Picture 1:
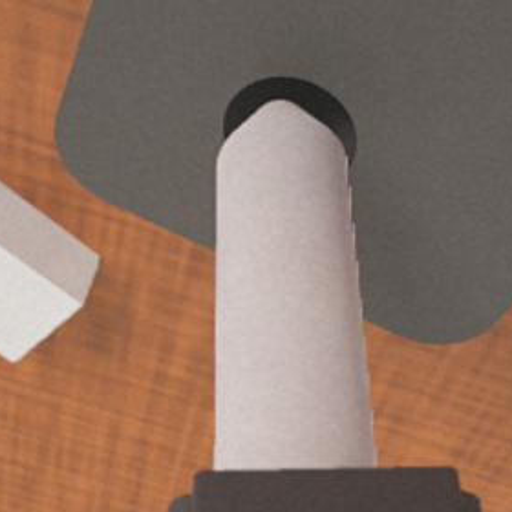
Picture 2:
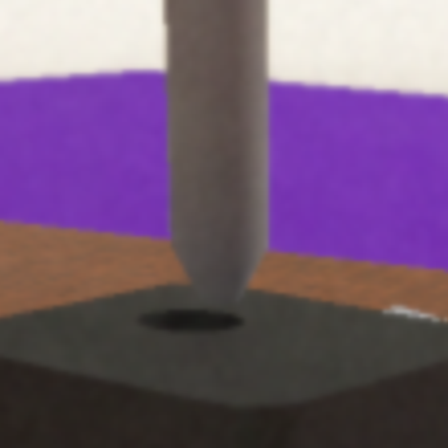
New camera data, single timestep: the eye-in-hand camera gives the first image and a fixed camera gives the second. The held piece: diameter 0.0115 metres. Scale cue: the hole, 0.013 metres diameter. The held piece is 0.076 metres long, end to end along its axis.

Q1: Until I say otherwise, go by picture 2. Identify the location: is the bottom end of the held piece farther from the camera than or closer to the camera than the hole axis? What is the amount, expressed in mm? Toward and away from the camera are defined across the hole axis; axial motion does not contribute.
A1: closer, 0.7 mm
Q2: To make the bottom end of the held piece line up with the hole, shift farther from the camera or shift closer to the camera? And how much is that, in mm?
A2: farther, 0.7 mm
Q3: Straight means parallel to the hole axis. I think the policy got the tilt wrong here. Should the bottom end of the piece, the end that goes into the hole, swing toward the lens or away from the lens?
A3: toward
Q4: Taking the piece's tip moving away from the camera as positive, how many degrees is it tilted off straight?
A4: 13°
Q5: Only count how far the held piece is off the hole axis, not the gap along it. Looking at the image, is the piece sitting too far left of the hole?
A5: No
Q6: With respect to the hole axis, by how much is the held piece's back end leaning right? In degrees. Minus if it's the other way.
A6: -2
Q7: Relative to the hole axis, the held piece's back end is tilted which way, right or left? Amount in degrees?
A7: left, 2°
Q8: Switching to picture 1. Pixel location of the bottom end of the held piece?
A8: [279, 123]
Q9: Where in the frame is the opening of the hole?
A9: [289, 137]
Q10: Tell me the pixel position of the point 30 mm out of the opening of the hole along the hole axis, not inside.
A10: [221, 369]
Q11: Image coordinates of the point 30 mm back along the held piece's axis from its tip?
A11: [290, 360]
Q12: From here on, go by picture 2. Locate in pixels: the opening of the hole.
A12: [190, 320]
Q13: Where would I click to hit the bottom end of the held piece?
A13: [220, 298]
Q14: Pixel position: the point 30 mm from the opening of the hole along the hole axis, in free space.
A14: [192, 60]
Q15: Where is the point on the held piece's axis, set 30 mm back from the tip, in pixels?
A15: [216, 45]
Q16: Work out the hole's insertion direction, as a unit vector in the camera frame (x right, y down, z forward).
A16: [-0.02, 0.94, 0.33]
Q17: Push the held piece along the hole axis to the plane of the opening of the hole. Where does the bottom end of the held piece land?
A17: [220, 322]
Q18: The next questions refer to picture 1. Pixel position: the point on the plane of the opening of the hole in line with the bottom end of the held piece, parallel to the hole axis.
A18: [285, 104]
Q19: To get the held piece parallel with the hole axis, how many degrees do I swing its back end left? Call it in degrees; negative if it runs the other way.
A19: 12
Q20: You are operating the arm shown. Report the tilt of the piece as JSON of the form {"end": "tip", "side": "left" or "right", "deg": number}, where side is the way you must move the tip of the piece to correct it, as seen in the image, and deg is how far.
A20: {"end": "tip", "side": "right", "deg": 12}
